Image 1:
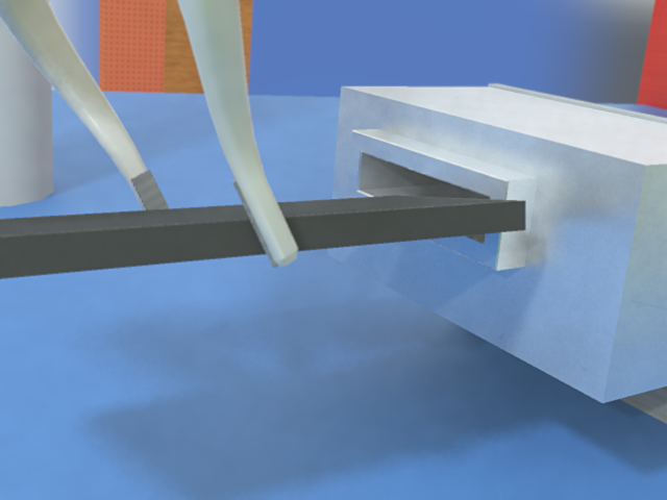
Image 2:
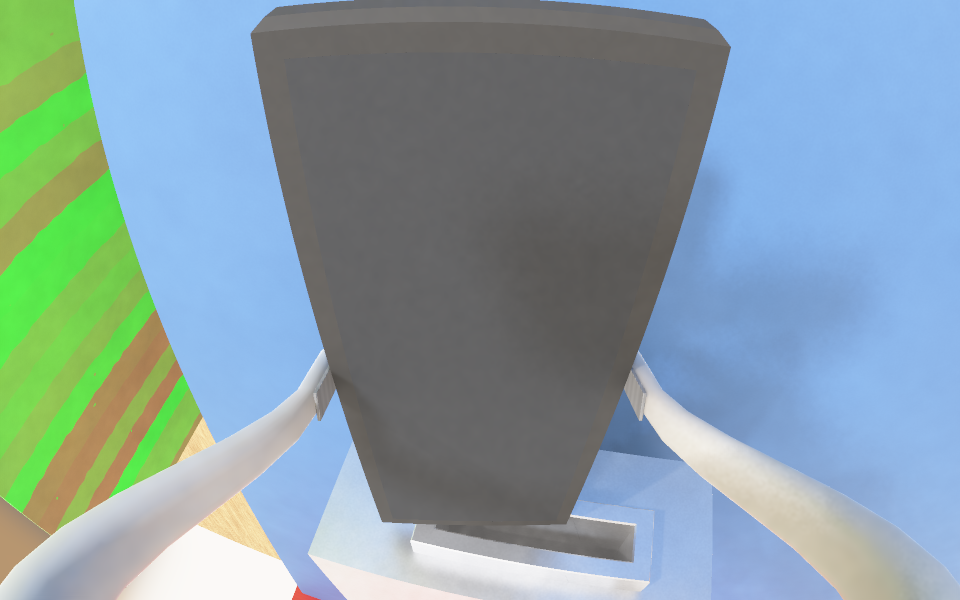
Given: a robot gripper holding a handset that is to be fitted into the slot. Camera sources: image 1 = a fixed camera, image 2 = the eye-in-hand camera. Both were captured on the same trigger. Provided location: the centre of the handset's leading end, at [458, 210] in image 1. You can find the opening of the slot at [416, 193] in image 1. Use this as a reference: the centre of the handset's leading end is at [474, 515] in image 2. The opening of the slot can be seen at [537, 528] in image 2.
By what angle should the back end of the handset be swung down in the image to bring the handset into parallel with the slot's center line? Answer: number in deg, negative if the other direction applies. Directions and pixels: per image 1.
1
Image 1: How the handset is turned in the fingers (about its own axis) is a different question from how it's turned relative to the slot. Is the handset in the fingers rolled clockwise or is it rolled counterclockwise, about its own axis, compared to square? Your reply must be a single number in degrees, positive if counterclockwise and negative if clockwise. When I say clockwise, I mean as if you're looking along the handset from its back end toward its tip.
0
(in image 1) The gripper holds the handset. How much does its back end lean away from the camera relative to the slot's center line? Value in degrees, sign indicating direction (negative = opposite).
1
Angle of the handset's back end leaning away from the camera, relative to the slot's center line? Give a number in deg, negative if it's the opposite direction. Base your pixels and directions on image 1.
1
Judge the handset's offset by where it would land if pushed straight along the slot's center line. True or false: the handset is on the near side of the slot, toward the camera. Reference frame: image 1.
True
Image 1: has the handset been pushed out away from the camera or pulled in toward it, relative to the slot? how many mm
pulled in toward the camera, 18.3 mm
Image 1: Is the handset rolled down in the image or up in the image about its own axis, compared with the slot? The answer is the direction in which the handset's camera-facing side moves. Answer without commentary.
up
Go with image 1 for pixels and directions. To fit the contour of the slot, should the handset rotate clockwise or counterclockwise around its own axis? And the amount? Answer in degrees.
clockwise, 12°
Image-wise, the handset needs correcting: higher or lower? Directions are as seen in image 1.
Higher
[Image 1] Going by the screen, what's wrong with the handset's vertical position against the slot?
It's low
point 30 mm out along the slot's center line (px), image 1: [329, 200]
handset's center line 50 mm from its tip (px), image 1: [298, 222]
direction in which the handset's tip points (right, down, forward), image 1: [0.85, -0.08, 0.52]
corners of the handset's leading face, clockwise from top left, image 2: [388, 506], [559, 508], [560, 521], [387, 519]
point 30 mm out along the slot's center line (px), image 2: [548, 486]
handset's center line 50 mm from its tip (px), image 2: [477, 432]
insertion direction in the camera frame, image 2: [-0.01, 0.71, 0.70]
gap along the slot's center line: 0.6 mm
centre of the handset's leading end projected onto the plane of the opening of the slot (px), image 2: [474, 516]
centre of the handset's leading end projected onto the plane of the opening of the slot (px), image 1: [459, 210]
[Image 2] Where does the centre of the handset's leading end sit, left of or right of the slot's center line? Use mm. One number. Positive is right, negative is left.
-19.1
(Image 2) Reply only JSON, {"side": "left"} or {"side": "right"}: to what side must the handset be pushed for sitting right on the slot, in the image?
{"side": "right"}
